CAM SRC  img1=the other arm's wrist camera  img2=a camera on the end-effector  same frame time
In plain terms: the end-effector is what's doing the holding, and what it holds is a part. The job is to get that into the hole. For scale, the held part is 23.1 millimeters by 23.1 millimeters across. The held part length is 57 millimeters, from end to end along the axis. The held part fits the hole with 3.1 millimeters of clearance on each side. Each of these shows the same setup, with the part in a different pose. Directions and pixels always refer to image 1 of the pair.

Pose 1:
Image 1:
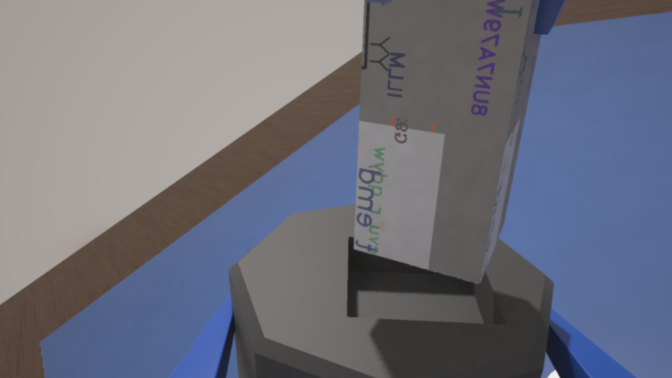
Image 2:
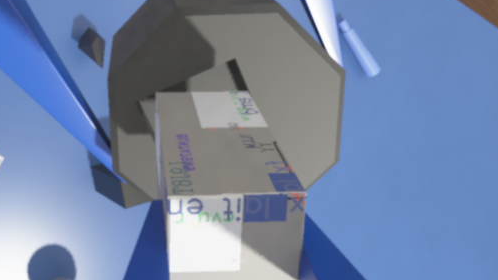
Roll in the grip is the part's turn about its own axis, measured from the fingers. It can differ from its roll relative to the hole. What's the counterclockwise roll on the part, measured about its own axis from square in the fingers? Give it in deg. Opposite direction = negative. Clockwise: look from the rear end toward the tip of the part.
0.0
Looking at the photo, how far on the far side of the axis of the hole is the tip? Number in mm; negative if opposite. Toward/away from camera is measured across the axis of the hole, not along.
-3
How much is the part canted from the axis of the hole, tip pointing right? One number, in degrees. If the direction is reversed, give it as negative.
0.0
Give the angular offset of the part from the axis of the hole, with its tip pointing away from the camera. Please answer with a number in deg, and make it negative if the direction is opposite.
0.0
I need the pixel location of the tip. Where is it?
(431, 237)
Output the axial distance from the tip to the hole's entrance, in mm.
11

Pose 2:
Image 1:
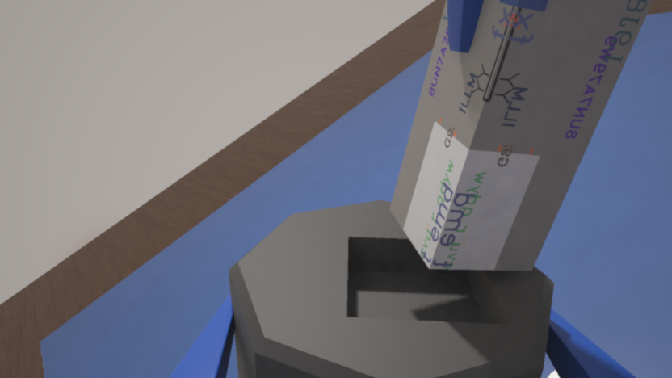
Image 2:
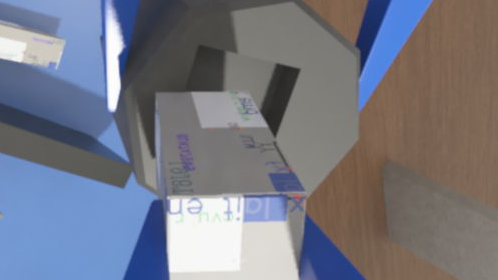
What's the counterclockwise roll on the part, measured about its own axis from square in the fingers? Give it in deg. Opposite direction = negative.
0.0
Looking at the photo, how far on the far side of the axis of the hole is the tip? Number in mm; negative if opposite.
9
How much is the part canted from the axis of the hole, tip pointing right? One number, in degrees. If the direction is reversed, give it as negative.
-9.4
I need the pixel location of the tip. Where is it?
(455, 239)
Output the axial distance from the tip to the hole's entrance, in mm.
5

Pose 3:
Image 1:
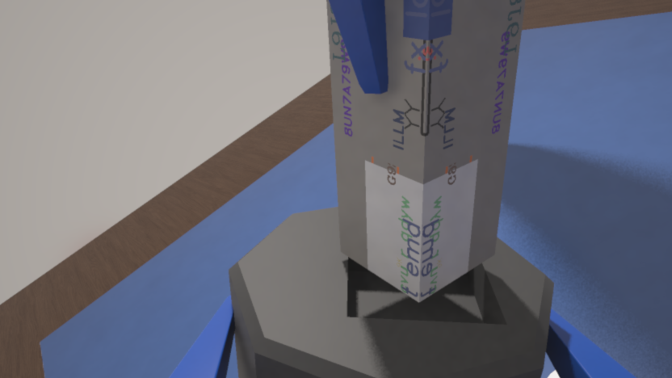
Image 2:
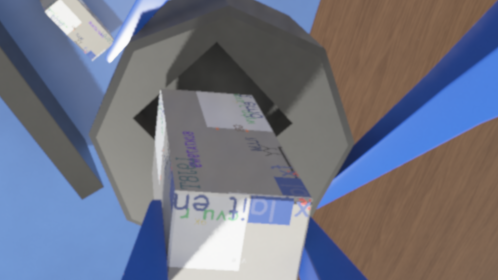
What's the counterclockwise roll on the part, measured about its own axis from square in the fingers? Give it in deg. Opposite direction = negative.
-5.4
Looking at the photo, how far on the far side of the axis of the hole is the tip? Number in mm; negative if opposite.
4
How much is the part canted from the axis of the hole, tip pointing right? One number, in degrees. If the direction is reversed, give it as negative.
3.6
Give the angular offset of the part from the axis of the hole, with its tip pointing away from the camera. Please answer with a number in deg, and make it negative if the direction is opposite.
2.4
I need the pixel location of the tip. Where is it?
(415, 254)
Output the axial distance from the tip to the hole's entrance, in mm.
2

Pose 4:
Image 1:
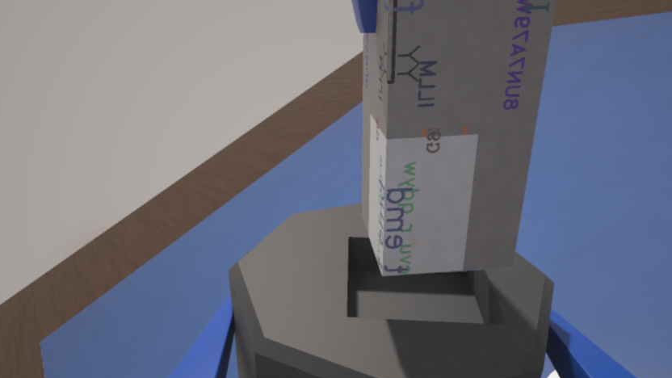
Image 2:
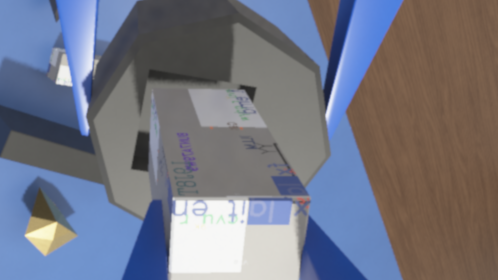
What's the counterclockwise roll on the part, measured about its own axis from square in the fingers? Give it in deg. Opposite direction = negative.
-2.6
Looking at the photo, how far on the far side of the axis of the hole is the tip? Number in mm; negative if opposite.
-3
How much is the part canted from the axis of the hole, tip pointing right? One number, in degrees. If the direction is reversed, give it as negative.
2.2
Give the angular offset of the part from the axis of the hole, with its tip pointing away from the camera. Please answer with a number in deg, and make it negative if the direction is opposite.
-0.6
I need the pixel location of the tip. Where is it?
(429, 240)
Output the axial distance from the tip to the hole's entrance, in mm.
11
